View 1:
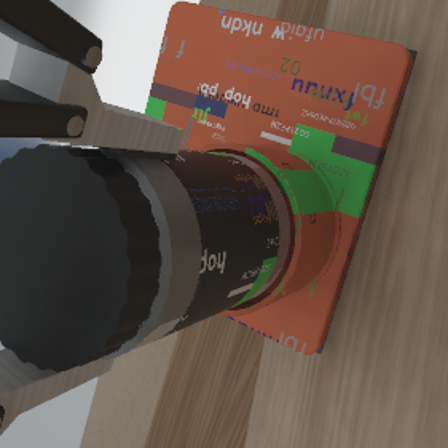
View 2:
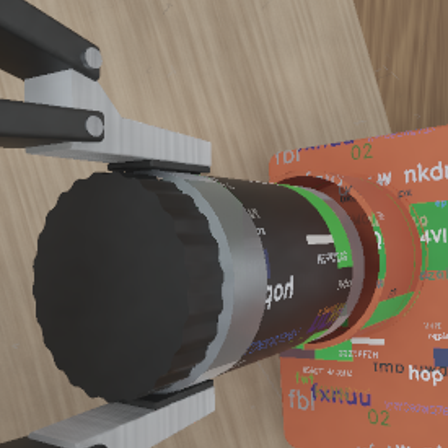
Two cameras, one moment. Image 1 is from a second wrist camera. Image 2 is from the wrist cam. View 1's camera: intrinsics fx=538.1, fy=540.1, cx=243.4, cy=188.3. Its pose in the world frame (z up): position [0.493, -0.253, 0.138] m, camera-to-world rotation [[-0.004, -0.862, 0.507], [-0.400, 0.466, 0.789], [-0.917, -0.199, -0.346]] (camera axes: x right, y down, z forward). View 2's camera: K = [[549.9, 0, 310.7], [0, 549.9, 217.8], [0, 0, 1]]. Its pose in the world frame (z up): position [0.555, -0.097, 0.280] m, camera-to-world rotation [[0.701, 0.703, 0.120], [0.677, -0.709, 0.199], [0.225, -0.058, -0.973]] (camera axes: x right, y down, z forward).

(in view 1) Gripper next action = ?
Move the gripped jar 2.2 mm farther from the camera. Then slide it straight in.
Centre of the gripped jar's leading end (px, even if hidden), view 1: (223, 228)
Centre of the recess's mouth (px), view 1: (220, 229)
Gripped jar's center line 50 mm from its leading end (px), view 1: (146, 240)
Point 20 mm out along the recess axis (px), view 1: (193, 234)
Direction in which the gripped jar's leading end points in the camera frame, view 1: [0.47, -0.02, 0.88]
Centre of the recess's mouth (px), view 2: (301, 259)
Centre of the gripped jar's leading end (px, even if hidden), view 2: (296, 263)
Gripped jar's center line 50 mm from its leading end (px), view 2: (213, 273)
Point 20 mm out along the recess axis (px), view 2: (273, 262)
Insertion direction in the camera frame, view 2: [0.50, 0.01, 0.87]
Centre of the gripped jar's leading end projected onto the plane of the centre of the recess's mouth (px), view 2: (298, 263)
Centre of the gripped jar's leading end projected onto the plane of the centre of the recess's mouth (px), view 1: (225, 227)
